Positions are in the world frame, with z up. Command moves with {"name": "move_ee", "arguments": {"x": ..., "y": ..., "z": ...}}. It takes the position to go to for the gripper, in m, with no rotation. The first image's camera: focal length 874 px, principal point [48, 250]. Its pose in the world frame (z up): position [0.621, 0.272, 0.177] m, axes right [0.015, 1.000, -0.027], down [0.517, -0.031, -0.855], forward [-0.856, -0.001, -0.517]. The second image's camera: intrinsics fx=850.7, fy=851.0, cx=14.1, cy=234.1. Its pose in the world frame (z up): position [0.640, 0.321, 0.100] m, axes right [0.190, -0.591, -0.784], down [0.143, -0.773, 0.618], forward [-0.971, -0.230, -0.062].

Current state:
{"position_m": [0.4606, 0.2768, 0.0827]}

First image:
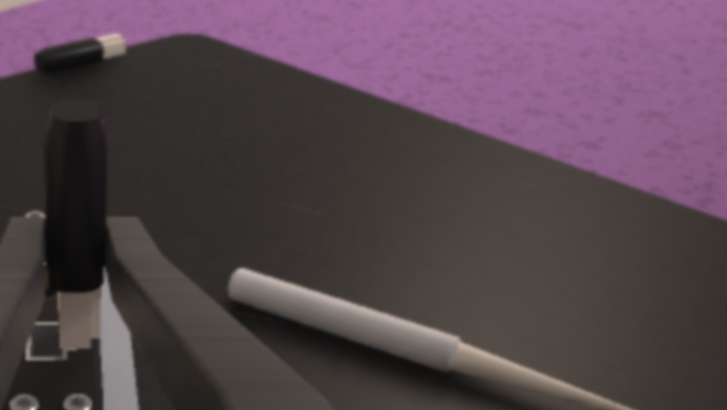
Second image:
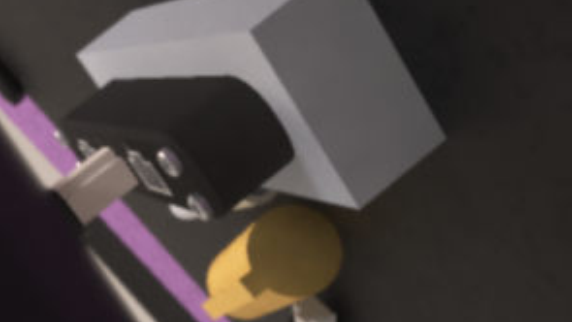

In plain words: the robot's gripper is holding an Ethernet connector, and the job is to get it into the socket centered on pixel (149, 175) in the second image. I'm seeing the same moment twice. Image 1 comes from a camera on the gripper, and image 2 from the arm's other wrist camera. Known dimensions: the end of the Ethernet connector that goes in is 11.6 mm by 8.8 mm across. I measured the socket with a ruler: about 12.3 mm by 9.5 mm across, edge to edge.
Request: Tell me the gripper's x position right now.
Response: 0.4606
